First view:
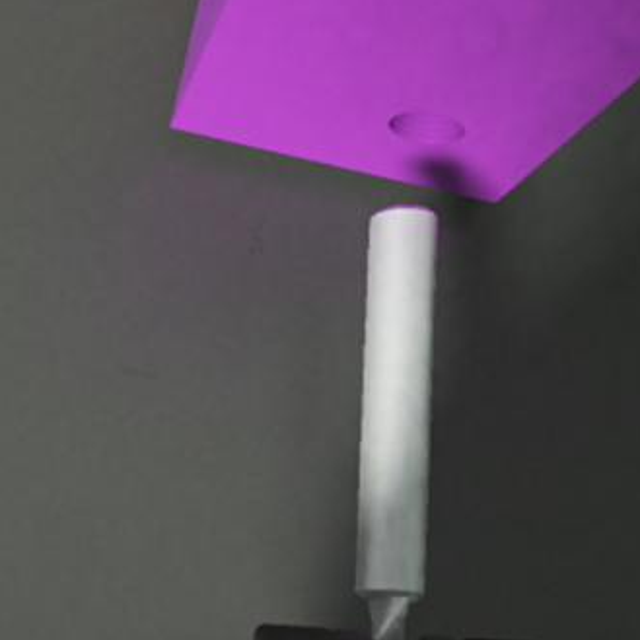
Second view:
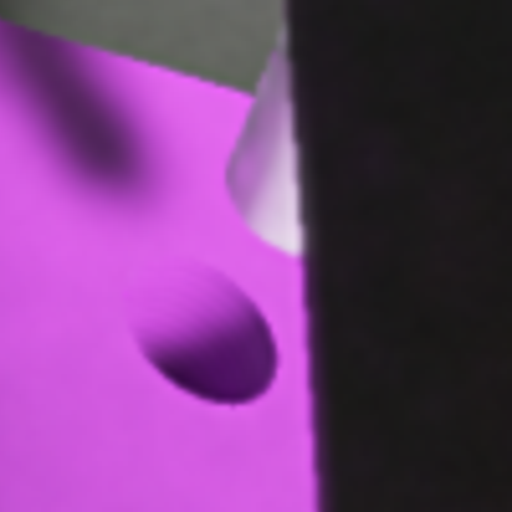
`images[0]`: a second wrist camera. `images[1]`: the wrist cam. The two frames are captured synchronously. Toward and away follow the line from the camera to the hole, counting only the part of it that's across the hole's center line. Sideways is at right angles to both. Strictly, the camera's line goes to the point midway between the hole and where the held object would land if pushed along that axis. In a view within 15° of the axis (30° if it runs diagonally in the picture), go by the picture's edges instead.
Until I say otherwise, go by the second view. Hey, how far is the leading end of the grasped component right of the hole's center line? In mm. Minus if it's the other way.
+0.1
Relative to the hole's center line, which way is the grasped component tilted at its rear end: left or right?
left
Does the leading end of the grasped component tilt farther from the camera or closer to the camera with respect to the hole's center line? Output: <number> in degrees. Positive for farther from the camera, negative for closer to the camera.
+6
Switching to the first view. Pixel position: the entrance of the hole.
(426, 128)
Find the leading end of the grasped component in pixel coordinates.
(404, 213)
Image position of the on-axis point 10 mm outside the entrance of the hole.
(394, 276)
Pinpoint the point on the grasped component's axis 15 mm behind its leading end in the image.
(395, 443)
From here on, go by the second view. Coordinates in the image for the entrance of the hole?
(200, 330)
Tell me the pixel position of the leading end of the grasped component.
(293, 203)
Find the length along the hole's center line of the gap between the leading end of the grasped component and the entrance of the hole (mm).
5.8
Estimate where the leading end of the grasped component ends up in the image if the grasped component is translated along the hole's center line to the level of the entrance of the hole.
(206, 325)
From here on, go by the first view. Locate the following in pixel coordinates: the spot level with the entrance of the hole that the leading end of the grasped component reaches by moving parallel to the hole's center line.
(422, 128)
